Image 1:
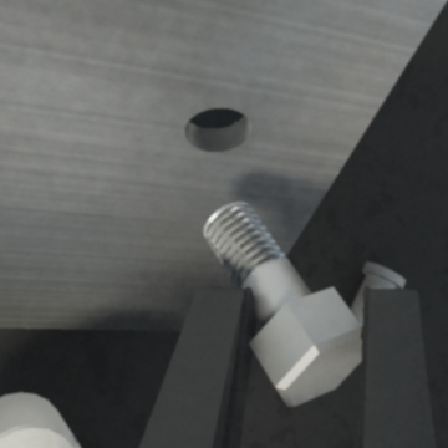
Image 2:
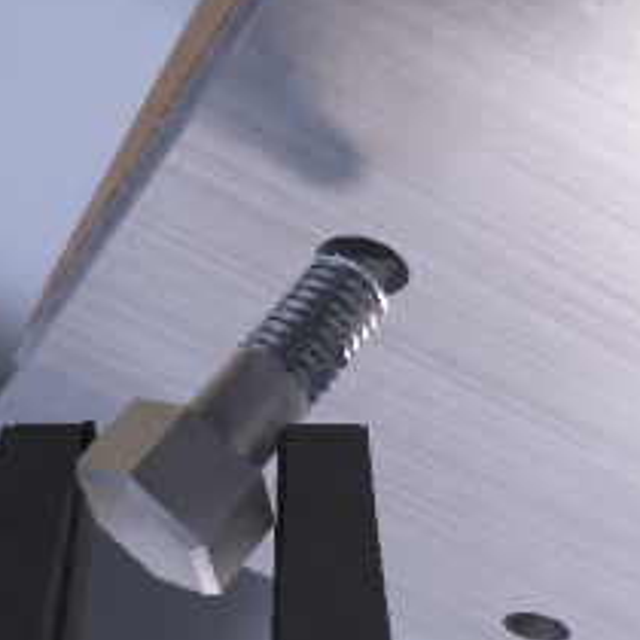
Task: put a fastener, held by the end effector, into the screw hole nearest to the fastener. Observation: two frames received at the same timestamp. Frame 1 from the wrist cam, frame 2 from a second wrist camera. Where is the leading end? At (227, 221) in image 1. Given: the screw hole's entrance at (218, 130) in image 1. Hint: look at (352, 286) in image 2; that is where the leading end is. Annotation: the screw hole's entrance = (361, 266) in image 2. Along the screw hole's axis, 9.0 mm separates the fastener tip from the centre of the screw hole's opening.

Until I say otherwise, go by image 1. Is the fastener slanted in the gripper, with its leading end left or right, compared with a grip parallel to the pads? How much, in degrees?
Left, 35.0°

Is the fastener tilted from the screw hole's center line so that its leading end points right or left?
Left

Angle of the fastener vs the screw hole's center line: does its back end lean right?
Yes

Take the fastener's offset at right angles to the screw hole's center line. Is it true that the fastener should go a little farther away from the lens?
No

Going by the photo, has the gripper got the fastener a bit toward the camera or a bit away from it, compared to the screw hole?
A bit away from the camera, 9.5 mm.

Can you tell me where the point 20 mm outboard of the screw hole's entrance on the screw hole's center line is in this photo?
(231, 247)

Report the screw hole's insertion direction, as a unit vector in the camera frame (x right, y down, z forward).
[-0.23, -0.73, 0.64]

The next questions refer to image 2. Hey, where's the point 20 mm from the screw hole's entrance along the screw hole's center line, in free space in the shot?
(310, 451)

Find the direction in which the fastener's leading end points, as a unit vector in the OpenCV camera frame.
[0.57, -0.61, 0.55]

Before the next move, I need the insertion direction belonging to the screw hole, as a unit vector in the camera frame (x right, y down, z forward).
[0.23, -0.73, 0.65]

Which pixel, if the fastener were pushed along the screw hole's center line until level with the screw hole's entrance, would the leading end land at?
(374, 206)

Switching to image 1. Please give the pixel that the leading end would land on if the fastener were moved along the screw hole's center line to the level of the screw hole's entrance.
(222, 172)

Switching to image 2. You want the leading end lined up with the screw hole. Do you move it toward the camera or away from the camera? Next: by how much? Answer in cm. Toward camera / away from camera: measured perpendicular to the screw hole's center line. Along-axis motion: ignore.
Away, 0.95 cm

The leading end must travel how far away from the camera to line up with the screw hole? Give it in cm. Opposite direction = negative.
0.95
